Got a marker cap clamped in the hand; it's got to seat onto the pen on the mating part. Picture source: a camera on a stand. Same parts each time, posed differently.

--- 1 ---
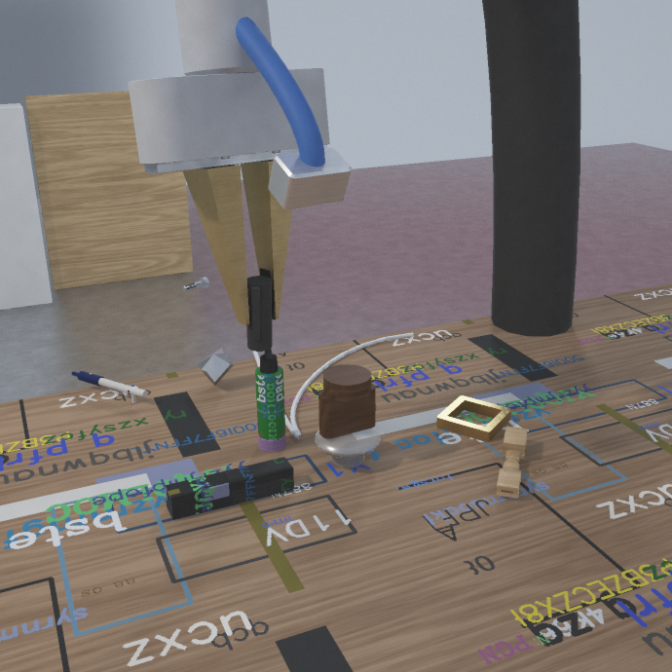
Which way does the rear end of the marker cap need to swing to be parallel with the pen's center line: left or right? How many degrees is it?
left, 2°
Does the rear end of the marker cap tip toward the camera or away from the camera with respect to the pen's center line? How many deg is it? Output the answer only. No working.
toward, 3°

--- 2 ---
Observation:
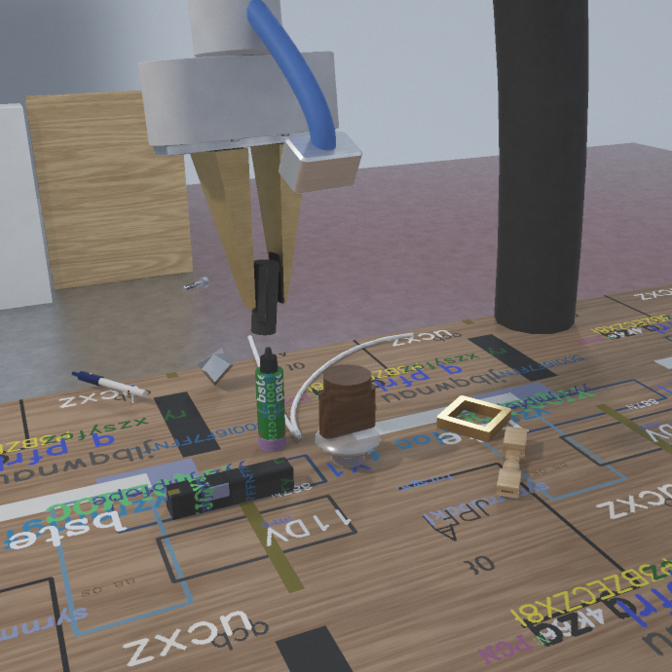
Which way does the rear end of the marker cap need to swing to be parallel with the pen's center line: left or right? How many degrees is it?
left, 5°
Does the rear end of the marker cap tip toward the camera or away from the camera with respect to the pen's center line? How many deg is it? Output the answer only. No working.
away, 6°

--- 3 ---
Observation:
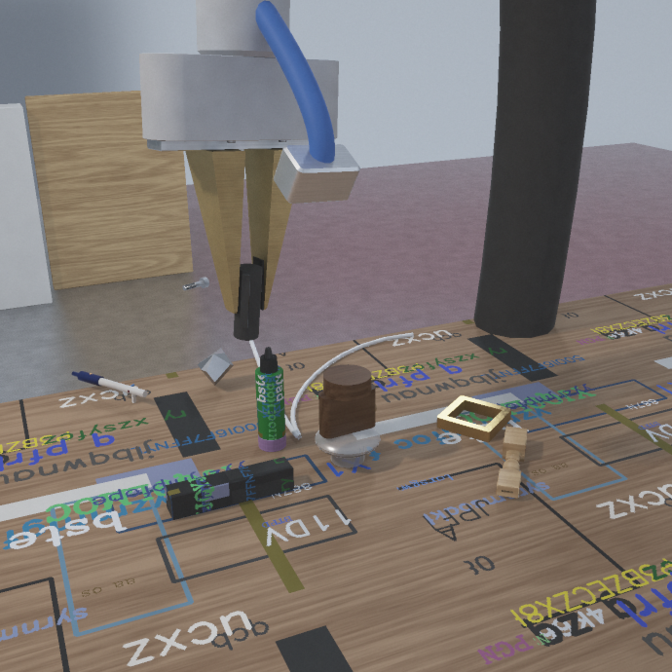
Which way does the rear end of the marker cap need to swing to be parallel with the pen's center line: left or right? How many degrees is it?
left, 6°
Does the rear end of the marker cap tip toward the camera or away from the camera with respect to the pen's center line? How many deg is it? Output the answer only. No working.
toward, 1°

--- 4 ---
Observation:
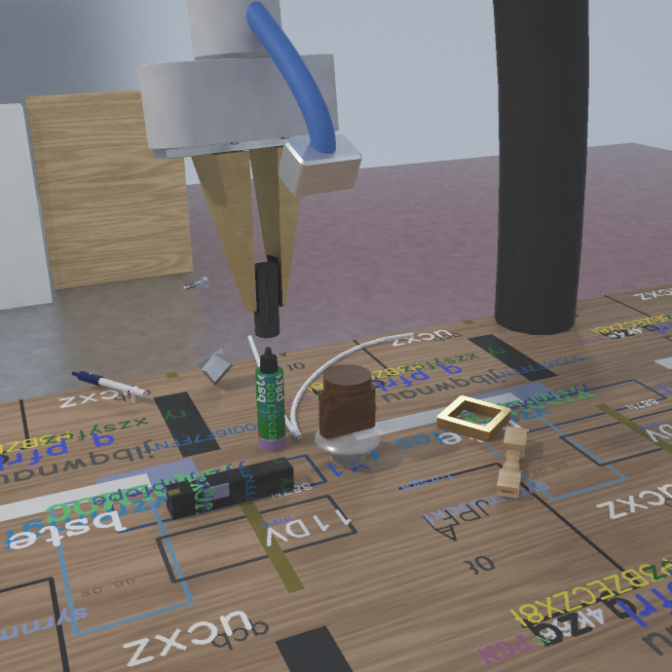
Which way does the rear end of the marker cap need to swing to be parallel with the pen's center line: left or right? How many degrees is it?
0°
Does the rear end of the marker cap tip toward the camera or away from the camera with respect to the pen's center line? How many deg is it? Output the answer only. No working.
0°

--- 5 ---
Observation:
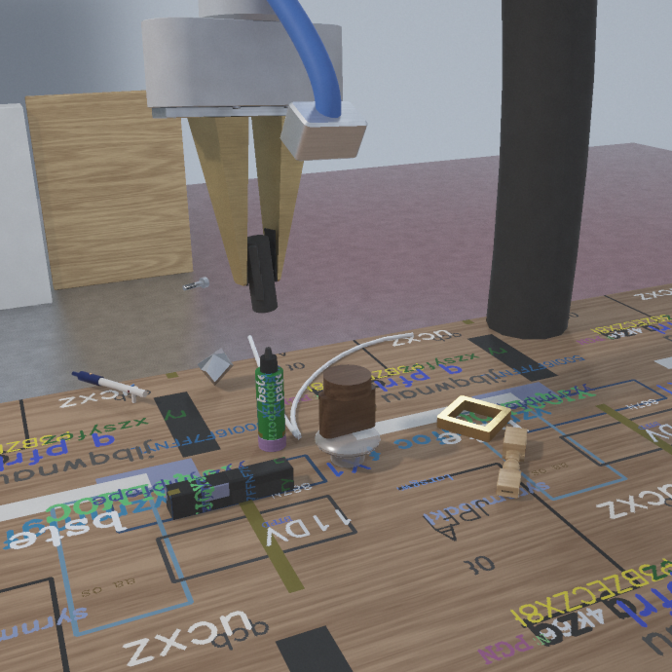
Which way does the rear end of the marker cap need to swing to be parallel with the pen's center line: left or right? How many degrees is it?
right, 5°
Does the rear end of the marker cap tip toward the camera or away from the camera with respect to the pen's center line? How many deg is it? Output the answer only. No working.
toward, 2°

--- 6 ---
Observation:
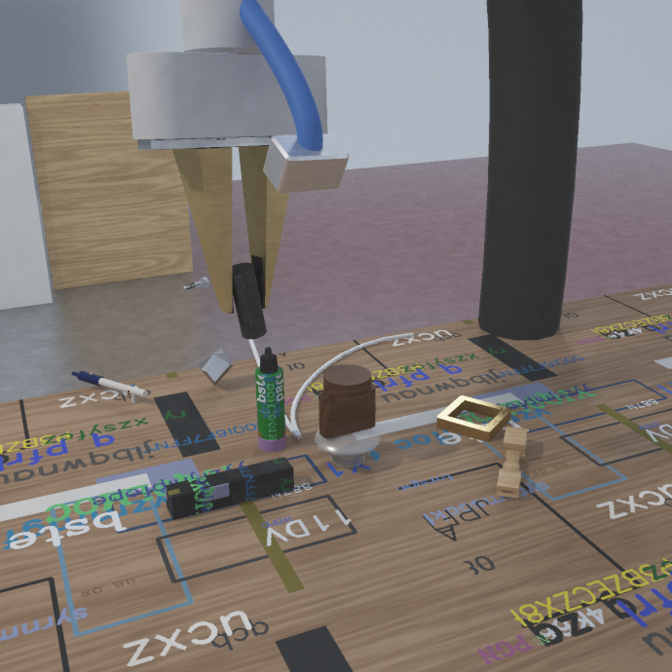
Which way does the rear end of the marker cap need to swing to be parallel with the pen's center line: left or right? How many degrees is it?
right, 8°
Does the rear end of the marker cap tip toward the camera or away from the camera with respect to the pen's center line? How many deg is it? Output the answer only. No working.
toward, 4°

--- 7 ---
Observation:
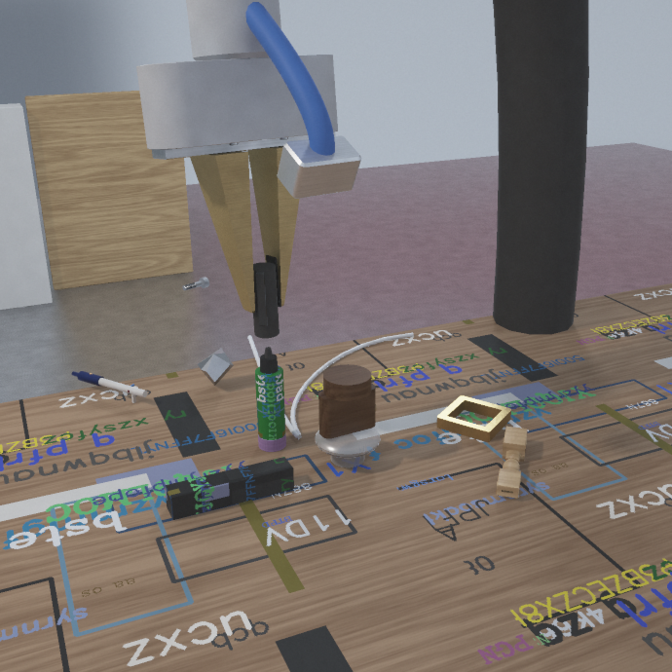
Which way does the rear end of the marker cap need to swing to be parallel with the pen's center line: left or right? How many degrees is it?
right, 1°
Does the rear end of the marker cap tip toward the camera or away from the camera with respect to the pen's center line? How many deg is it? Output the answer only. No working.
toward, 1°
